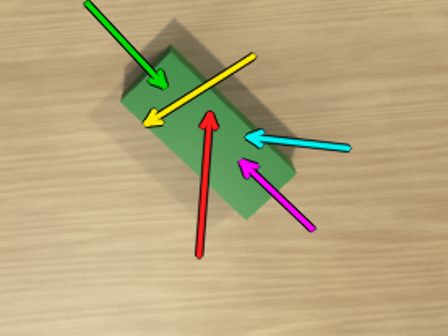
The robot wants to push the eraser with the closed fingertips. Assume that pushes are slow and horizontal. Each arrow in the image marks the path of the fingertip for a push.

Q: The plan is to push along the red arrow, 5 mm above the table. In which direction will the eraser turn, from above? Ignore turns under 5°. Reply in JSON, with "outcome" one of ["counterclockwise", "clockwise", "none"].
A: {"outcome": "counterclockwise"}
